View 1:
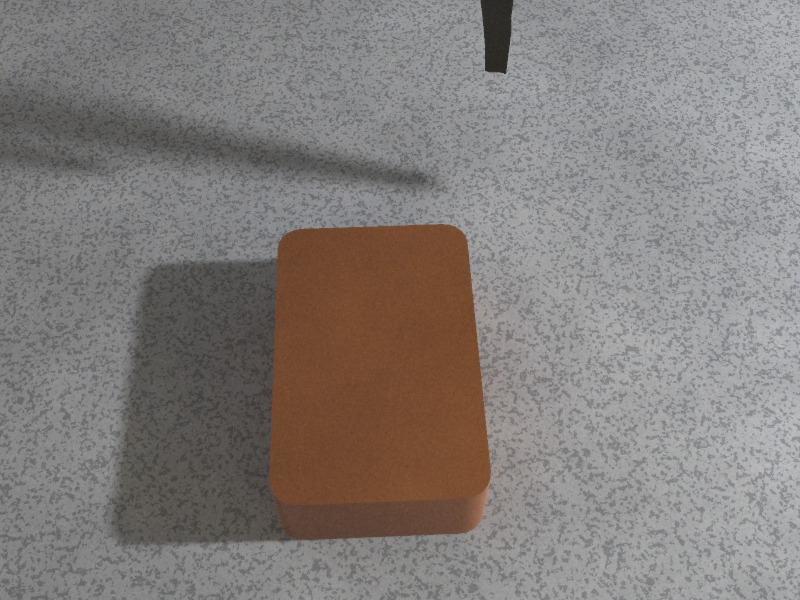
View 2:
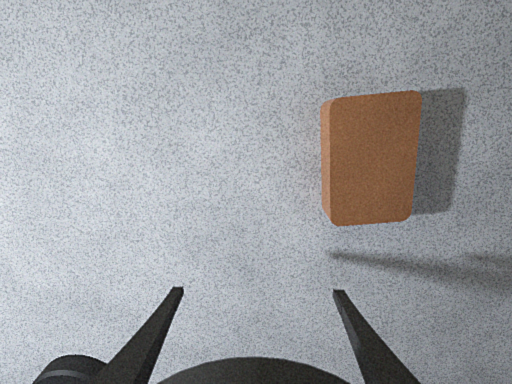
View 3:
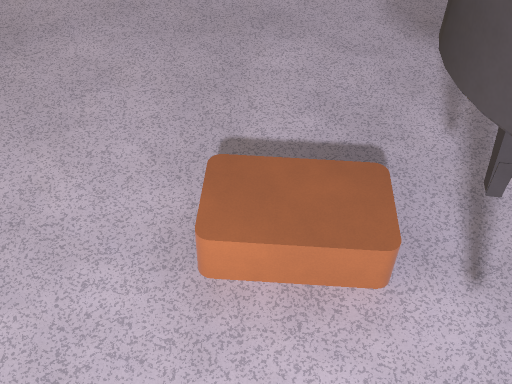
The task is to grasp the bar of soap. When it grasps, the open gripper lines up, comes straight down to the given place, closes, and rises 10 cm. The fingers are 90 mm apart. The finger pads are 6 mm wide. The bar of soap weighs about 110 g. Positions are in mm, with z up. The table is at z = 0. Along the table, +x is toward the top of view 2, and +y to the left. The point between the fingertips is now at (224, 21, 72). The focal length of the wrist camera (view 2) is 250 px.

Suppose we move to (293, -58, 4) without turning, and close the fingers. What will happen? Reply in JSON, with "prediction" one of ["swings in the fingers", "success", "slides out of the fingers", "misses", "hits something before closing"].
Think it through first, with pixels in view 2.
Open fingertips: (302, 158) and (418, 159)
Their height above the table: 4 mm
Way in: clear.
The fingers overlap it by 22 mm from their tips.
Width at the pads: 59 mm
Once gripped, the pads press on it about 5° from head-on.
Weight: about 110 g
Center of mass: (365, 160), 2 mm horizontally from the middle of where it's gripped
The pads can hold that.
Answer: {"prediction": "success"}

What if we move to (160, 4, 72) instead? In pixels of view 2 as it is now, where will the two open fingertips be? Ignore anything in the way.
(217, 368) and (350, 371)

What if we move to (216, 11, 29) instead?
(213, 261) and (329, 263)
